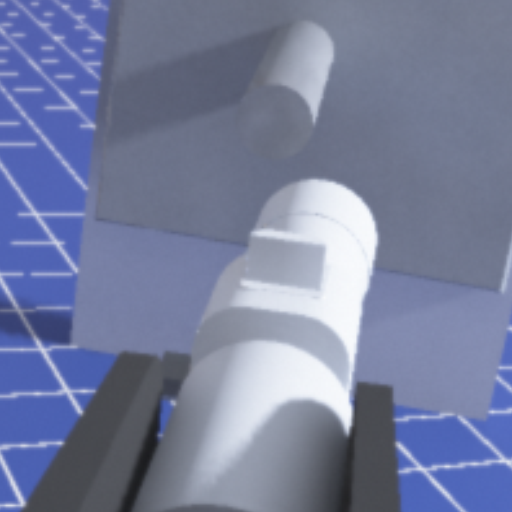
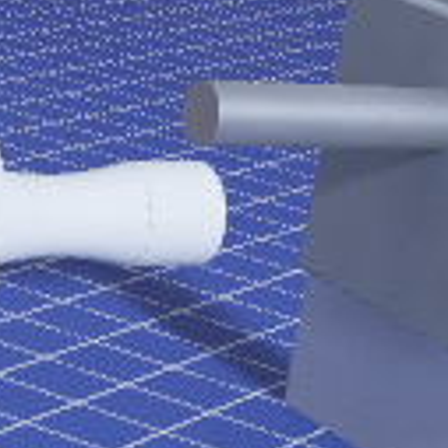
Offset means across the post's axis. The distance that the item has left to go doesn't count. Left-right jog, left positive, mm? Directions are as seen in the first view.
8.1 mm
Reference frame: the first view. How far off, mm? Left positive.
-8.1 mm
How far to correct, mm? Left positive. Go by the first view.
8.1 mm
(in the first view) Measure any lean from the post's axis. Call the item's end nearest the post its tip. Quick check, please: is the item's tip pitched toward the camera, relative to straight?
Yes
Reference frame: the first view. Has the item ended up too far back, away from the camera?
Yes
